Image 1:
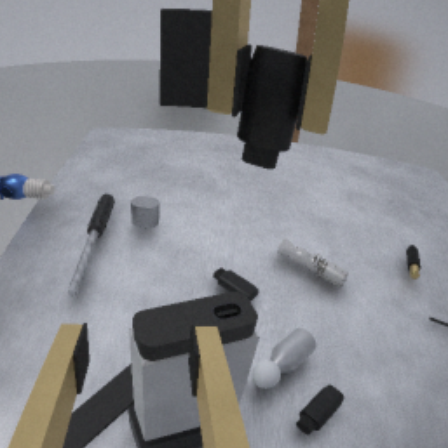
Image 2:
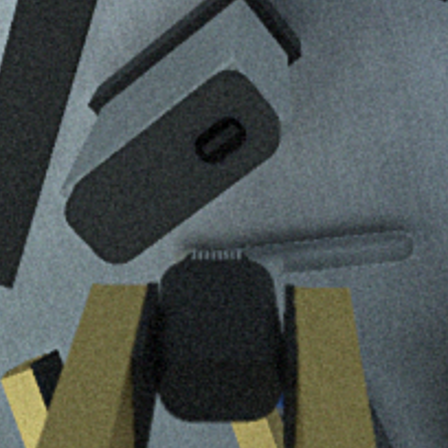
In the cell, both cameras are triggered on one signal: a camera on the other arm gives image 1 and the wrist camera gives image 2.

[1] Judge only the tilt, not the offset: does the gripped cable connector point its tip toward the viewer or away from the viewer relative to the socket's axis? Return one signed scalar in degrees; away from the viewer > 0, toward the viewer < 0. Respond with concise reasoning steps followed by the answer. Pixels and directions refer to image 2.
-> Tip at (216, 270)
30 mm back along its center line: (219, 361)
If it were straight, that would be at (205, 372)
The difference has a component of 12.8 px toward the viewer
At about 6.64 px/mm, that's 12.8 / 6.64 = 1.9 mm
Its rear end leans asin(1.9 / 30) = 4° that way, so its tip points away from the viewer
Final answer: 4

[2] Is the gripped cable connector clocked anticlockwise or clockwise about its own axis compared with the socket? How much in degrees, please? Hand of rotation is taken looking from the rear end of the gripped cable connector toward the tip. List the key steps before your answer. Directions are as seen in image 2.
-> Across its tip, its midline runs from (179, 270) to (252, 270)
Matched to the socket, that would run from (188, 292) to (244, 249)
So it's rolled about 40° clockwise
Final answer: Clockwise, 40 deg

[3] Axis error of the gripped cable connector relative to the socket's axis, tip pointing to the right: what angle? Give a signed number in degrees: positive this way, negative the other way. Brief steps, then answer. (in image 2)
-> Tip at (216, 270)
30 mm back along its center line: (219, 361)
If it were straight, that would be at (205, 372)
The difference has a component of 12.2 px to the right
At about 7.74 px/mm, that's 12.2 / 7.74 = 1.6 mm
Its rear end leans asin(1.6 / 30) = 3° that way, so its tip points to the left
Final answer: -3

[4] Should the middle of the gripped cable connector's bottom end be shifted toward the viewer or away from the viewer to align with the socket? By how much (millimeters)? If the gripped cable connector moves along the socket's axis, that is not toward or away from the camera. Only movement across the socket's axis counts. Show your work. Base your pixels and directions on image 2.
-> Image 2: tip at (216, 270), socket at (220, 140)
Image 1: tip at (258, 163), socket at (227, 310)
Let g be the gap along the axis, d the offset away from image 2's camera, and s the offset to the right in image 2
s ≈ 2.0 mm
In image 2 it looks 20.2 mm out along the axis: 0.32 g + 0.95 d - 0.01 s = 20.2
In image 1 it looks 49.1 mm out along the axis: 0.71 g - 0.68 d - 0.17 s = 49.1
Solving: g = 68.1 mm, d = -1.6 mm
Final answer: Away, 1.6 mm

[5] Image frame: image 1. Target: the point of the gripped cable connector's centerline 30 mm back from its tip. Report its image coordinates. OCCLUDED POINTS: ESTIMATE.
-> (276, 74)

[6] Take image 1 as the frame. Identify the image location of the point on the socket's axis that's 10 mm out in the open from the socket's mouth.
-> (230, 293)

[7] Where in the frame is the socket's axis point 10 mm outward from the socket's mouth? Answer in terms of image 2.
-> (218, 156)

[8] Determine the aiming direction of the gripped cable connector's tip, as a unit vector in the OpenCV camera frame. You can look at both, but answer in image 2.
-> [-0.05, -0.36, 0.93]

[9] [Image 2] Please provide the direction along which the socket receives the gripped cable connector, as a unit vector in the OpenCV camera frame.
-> [0.01, -0.41, 0.91]

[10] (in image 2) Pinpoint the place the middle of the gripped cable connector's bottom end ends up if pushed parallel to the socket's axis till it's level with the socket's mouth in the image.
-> (230, 133)

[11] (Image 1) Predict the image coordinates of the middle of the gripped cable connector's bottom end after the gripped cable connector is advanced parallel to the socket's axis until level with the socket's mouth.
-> (233, 309)

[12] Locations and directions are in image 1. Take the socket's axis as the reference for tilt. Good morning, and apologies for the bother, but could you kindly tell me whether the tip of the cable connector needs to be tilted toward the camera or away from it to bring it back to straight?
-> Away
